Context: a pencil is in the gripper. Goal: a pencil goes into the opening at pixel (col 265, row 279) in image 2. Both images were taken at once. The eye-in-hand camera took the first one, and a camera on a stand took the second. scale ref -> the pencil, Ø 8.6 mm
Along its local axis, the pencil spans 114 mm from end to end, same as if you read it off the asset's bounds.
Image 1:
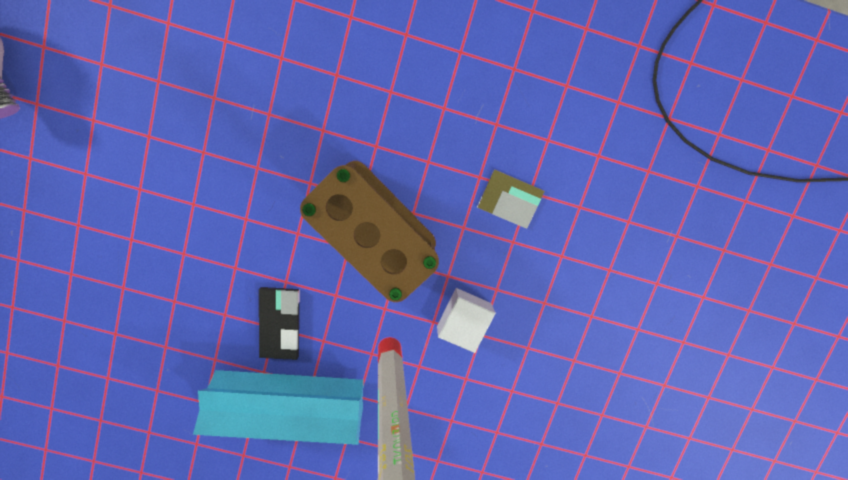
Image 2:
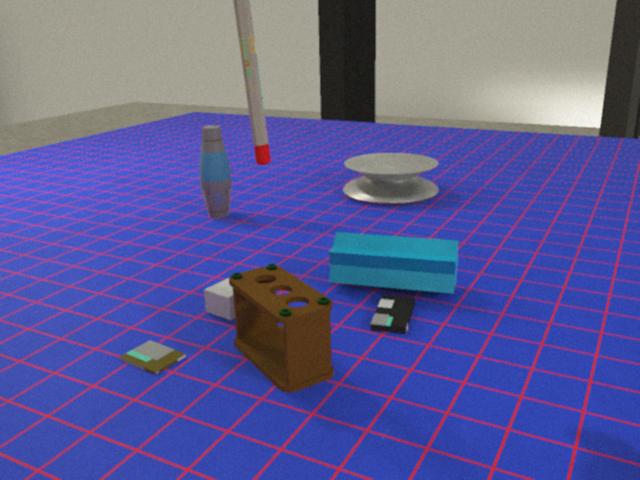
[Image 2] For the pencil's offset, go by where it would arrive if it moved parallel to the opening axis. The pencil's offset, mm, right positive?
3.0 mm

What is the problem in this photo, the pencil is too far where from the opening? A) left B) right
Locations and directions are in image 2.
B

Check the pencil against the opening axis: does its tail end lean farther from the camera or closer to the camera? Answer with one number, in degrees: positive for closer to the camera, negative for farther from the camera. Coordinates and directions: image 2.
-1

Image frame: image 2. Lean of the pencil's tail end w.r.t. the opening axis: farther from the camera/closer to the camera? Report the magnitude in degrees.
farther, 1°

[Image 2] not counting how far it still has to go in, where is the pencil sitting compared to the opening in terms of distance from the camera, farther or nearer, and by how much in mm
farther, 14.3 mm

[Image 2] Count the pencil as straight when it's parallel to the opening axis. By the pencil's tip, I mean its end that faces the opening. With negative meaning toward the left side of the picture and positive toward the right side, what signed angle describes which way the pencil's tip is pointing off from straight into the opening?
+4°

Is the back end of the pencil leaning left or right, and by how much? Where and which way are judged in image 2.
Left, 4°
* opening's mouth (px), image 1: [393, 261]
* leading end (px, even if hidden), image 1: [389, 346]
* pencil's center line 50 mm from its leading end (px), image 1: [393, 427]
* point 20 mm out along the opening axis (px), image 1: [391, 273]
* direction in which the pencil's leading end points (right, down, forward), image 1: [-0.09, -0.21, 0.97]
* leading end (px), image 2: [263, 163]
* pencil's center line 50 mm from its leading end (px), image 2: [251, 75]
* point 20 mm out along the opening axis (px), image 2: [263, 247]
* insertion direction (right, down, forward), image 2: [0.02, 0.94, 0.35]
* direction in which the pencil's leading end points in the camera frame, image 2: [0.10, 0.94, 0.34]
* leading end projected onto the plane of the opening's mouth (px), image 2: [269, 269]
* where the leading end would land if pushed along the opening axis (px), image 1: [397, 289]
